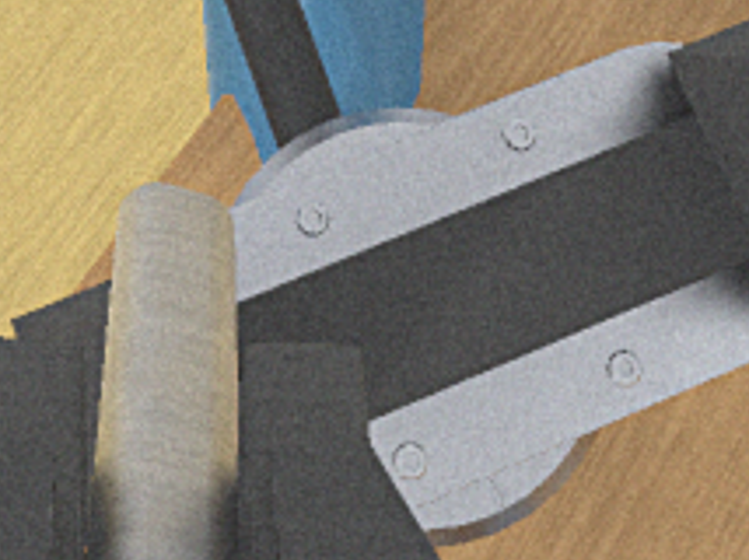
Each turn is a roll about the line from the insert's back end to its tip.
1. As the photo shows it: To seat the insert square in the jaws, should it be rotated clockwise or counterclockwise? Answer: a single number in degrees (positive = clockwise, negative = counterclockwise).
-15
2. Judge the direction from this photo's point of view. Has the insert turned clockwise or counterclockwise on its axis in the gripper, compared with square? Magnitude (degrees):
15 degrees clockwise
